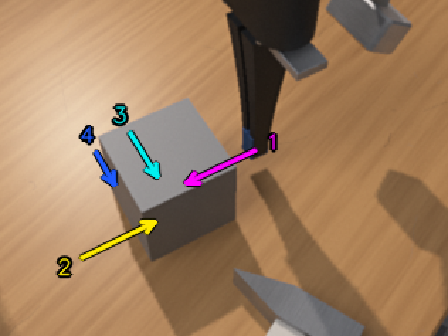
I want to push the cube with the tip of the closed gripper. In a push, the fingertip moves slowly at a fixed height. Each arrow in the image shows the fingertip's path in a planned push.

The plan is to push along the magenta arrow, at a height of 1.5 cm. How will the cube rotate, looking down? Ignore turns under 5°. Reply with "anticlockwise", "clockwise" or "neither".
neither
